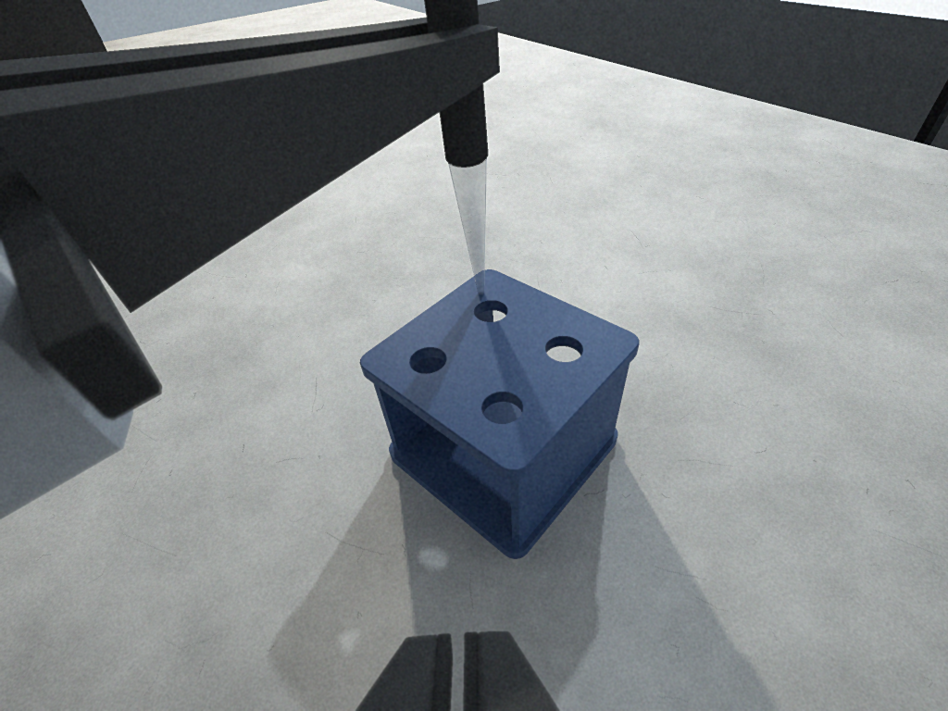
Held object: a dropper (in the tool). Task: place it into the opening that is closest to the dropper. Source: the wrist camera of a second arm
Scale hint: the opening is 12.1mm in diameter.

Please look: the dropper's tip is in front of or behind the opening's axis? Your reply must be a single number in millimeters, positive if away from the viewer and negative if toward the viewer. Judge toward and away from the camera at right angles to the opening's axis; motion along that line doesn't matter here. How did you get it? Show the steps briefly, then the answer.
Leading end at (481,293), opening at (490,310)
Gap along the axis ≈ 0.2 mm
Pushed straight in, it lands at (481,293)
Its miss has a component of 18.0 px away from the viewer
Scale that way ≈ 1.74 px/mm
Offset = 18.0 / 1.74 = 10.3 mm
=> 10.3

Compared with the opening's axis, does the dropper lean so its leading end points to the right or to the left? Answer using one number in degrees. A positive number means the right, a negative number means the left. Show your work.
Leading end at (481,293)
50 mm back along its center line: (467,159)
If it were straight, that would be at (471,158)
The difference has a component of 4.2 px to the left
At about 3.38 px/mm, that's 4.2 / 3.38 = 1.2 mm
Its upper end leans asin(1.2 / 50) = 1° that way, so its leading end points to the right
=> 1

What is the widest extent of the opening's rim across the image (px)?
34 px

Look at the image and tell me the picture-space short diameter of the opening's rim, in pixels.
22 px

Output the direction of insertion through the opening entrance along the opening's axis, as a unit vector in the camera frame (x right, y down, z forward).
[0.07, 0.71, 0.70]

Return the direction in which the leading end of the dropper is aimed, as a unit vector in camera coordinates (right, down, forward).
[0.09, 0.70, 0.71]
